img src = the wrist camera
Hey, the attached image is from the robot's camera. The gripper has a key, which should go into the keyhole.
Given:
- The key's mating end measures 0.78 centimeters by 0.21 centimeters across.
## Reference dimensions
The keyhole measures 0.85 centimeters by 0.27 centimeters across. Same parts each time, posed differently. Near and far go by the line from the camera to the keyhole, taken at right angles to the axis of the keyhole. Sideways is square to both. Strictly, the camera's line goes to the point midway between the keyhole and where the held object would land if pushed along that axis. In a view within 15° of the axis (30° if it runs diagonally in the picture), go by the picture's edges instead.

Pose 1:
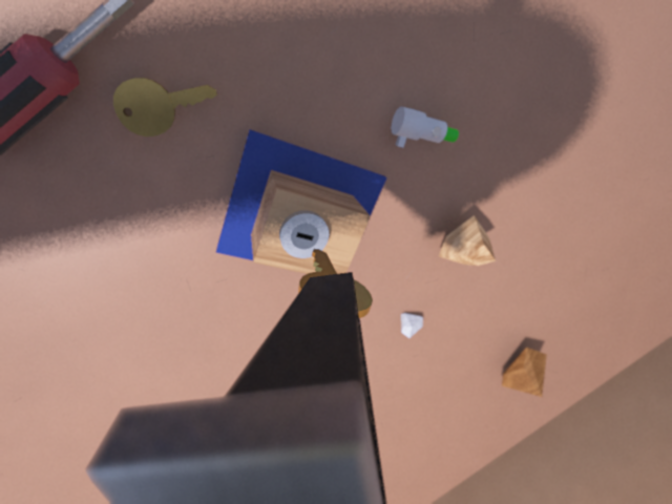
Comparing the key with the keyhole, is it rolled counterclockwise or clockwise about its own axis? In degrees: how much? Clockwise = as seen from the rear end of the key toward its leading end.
7° counterclockwise
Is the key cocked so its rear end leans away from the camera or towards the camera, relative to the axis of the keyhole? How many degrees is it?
0°
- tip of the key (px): (315, 250)

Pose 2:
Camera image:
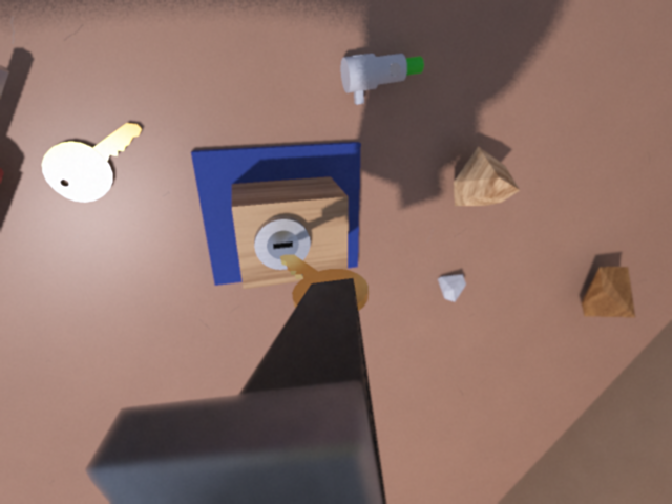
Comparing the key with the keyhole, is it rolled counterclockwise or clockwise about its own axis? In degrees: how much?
7° counterclockwise
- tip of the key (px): (282, 257)

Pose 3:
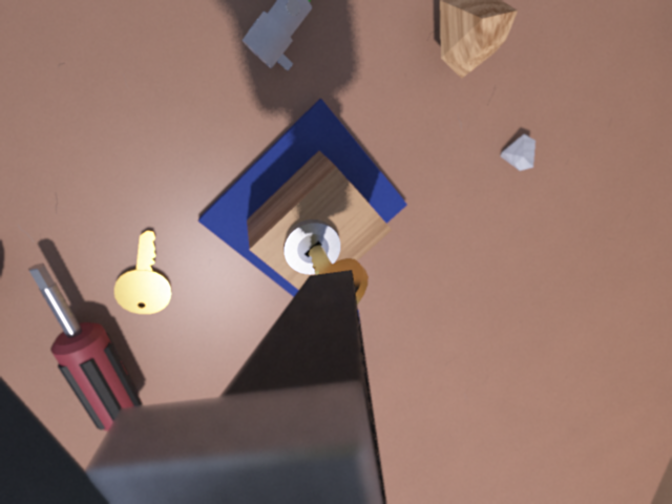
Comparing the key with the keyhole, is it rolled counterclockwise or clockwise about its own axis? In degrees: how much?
2° clockwise
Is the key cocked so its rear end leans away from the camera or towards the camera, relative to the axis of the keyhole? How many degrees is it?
1° towards
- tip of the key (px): (313, 249)

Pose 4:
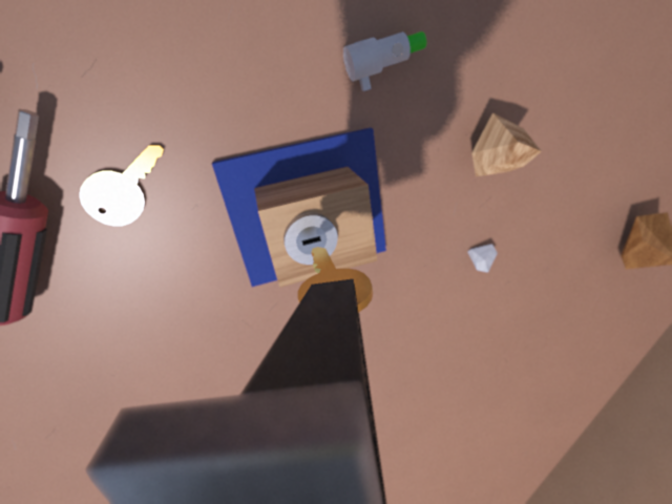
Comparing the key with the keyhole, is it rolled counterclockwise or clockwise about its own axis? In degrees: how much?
0°
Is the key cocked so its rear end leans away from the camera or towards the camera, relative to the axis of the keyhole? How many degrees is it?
0°
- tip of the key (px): (315, 249)

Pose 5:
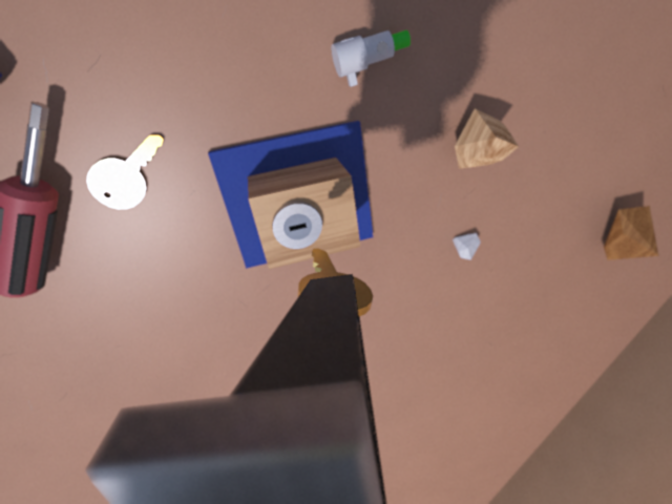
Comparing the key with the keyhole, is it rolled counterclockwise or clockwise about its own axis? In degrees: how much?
17° clockwise
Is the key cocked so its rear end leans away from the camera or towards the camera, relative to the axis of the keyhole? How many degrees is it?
2° towards
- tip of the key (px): (315, 250)

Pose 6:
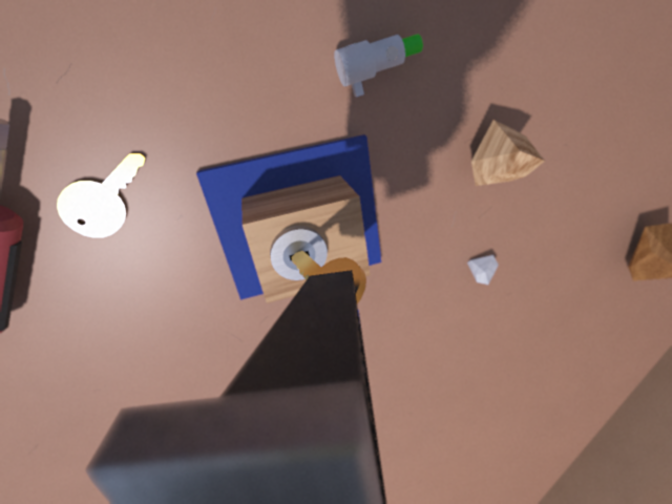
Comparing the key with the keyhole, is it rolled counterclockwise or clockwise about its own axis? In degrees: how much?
30° counterclockwise
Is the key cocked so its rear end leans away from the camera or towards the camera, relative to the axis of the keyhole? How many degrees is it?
1° towards
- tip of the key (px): (295, 256)
